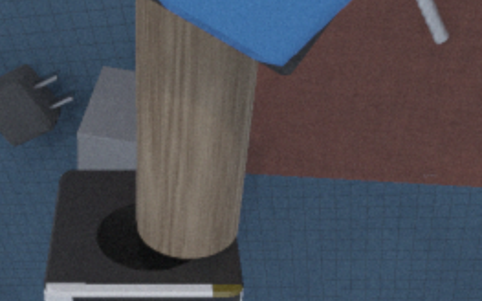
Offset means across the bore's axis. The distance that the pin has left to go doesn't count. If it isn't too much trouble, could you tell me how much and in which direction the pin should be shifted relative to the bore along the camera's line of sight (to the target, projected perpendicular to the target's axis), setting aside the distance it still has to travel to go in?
0.9 mm toward the camera
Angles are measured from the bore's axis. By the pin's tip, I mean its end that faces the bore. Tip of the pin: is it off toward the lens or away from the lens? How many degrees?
Away from the lens, 2°
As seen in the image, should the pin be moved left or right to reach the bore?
Left
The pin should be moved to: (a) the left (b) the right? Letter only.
a
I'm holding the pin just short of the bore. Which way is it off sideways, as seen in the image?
Right.
